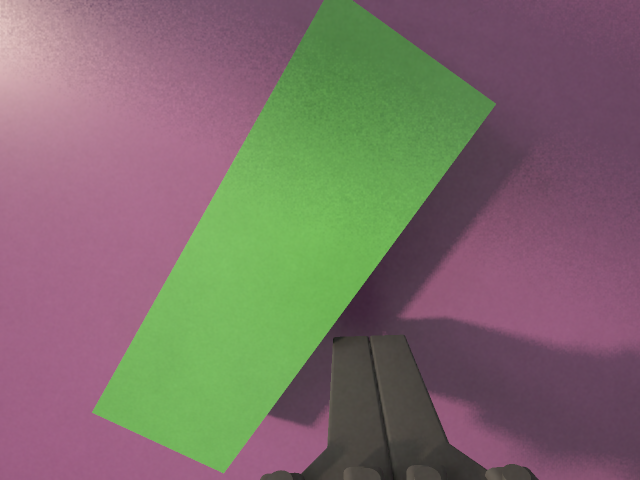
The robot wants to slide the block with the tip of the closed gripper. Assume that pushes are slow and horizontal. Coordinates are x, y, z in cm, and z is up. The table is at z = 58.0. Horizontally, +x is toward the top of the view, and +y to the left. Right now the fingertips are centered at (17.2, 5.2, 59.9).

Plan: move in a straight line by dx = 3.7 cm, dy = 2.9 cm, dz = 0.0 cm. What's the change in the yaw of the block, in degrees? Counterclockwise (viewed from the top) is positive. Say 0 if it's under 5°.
0
